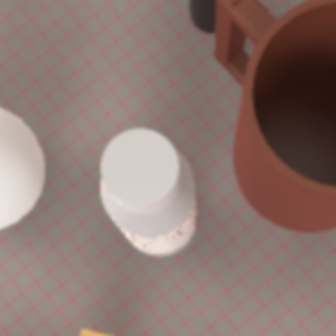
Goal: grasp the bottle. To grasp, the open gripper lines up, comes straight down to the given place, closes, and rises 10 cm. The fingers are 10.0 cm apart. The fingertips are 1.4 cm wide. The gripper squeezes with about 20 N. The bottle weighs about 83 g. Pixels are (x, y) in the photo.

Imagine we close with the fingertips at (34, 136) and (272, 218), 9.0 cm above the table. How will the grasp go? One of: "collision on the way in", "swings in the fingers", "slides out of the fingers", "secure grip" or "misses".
secure grip
